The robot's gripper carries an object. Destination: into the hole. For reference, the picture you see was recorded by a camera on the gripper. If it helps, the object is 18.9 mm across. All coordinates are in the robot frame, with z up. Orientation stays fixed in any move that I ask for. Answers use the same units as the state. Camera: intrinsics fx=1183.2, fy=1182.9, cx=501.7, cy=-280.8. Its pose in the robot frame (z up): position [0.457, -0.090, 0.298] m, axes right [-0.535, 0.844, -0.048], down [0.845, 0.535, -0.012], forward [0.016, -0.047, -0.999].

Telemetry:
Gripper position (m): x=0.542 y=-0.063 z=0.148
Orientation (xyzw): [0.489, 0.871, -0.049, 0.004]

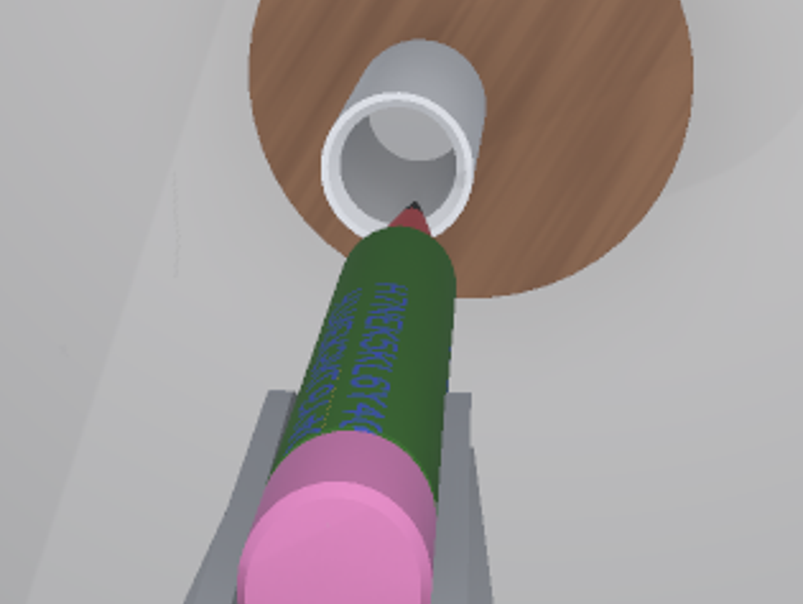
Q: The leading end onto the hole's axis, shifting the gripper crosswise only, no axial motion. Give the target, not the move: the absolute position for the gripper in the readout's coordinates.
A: x=0.539 y=-0.070 z=0.148
